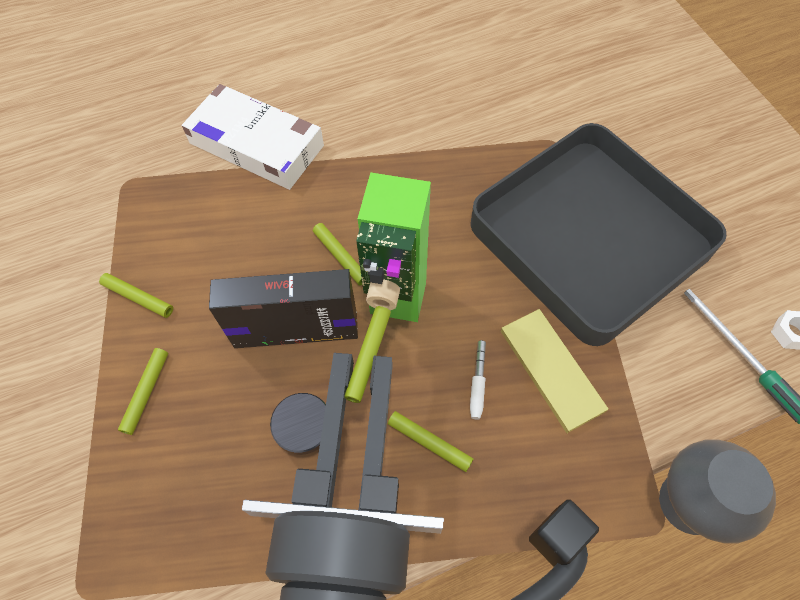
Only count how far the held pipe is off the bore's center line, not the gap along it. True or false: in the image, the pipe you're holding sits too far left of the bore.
False

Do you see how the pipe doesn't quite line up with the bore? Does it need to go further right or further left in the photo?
It needs to go further left.

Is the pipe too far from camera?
Yes

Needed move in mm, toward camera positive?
6.0 mm

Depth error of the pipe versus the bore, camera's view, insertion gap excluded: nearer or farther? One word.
farther

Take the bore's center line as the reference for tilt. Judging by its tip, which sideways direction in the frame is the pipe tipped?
Right
